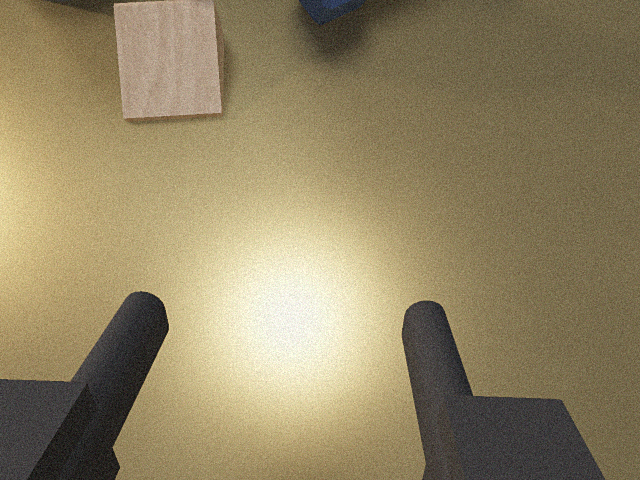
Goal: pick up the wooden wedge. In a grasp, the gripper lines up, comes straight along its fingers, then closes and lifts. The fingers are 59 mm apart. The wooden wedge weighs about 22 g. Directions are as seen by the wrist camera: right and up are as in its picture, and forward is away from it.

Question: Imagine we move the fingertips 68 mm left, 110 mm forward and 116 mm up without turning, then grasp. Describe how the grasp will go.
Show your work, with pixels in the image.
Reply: Open fingertips: [114, 51] and [228, 53]
Their height above the table: 11 mm
Way in: clear.
The fingers overlap it by 11 mm from their tips.
Width at the pads: 50 mm
Once gripped, the pads press on it about 5° from head-on.
Weight: about 22 g
Center of mass: [172, 54]
The pads can hold that.
Answer: It's held firmly, and lifts cleanly.

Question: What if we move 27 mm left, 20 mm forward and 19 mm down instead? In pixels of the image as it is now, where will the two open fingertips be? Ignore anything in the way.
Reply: [102, 366] and [297, 372]

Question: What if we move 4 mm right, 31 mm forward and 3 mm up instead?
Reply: [213, 287] and [394, 293]

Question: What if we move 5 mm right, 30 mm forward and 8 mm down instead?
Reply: [217, 320] and [399, 326]

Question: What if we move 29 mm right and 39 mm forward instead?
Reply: [293, 293] and [464, 298]
